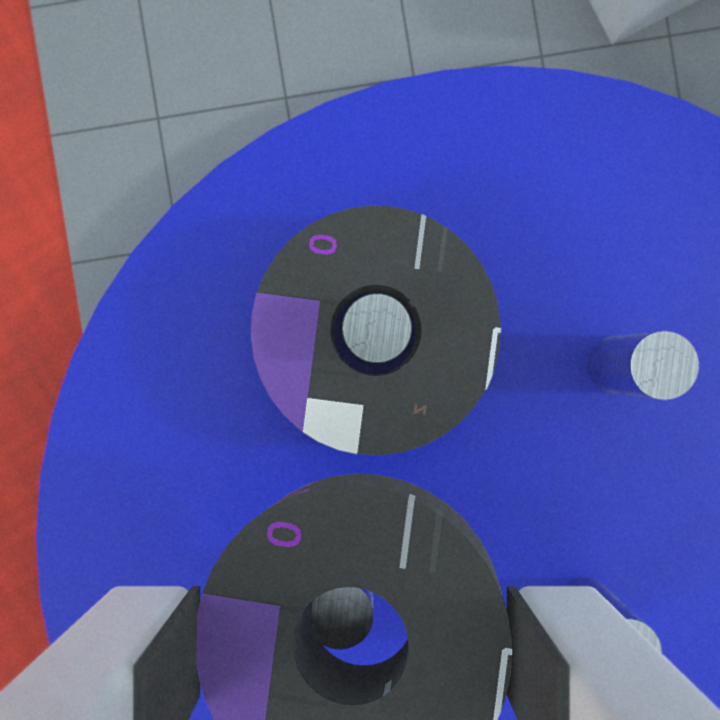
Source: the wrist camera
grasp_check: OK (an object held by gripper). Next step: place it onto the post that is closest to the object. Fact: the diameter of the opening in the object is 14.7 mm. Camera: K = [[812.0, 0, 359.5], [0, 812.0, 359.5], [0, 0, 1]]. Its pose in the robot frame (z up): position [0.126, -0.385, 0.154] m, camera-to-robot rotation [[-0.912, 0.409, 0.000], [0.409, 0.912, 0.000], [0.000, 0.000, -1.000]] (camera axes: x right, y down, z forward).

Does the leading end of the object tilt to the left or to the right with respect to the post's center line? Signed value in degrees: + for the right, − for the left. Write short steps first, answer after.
Leading end at (362, 613)
10 mm back along its center line: (354, 634)
If it were straight, that would be at (362, 637)
The difference has a component of 8.0 px to the left
At about 7.6 px/mm, that's 8.0 / 7.6 = 1.1 mm
Its back end leans asin(1.1 / 10) = 6° that way, so its leading end points to the right
Final answer: 6
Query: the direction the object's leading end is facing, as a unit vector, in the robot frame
[-0.08, 0.07, -0.99]
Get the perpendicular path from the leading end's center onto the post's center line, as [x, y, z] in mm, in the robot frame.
[3.8, 0.4, 0.0]
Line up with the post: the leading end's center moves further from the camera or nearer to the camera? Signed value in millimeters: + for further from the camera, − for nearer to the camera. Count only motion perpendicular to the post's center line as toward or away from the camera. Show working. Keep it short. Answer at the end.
Leading end at (362, 613), post at (339, 615)
Gap along the axis ≈ 5.1 mm
Pushed straight on, it lands at (362, 602)
Its miss has a component of 13.8 px nearer to the camera
Scale that way ≈ 6.66 px/mm
Offset = 13.8 / 6.66 = 2.1 mm
Final answer: 2.1
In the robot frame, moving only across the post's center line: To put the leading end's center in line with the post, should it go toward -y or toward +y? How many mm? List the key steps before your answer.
Move to the right ≈ -3.3 mm, along [-0.90, 0.44, 0.00]
Move further from the camera ≈ 2.1 mm, along [0.44, 0.90, 0.00]
y: -3.3 × 0.44 + 2.1 × 0.9 = 0.4 mm
Final answer: +y, 0.4 mm
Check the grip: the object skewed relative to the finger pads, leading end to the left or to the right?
Right
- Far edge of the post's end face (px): (338, 649)
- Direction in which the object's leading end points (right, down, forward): [0.10, 0.03, 0.99]
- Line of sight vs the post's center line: 18°
